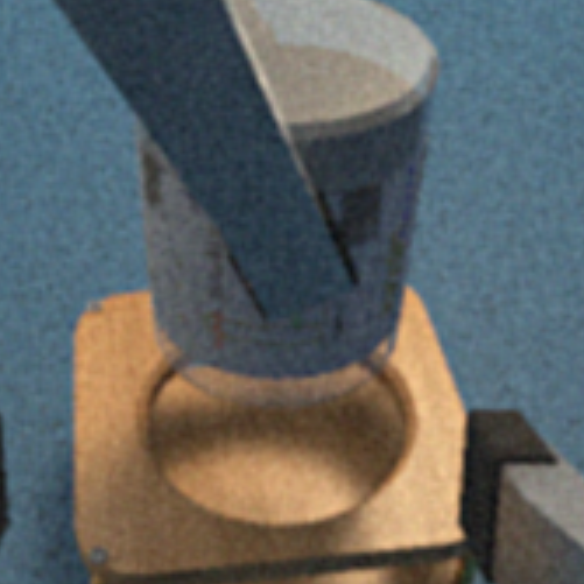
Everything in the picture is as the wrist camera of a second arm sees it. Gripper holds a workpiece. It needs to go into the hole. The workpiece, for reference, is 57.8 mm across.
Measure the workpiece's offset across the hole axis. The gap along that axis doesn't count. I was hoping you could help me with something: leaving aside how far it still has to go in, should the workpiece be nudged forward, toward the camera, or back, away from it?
forward
